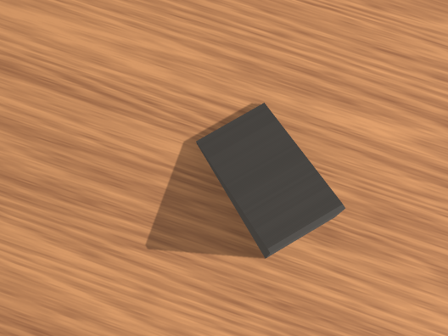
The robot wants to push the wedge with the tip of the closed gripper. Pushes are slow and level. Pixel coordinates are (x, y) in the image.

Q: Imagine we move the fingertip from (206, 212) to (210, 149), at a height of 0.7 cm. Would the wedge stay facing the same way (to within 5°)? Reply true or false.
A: false
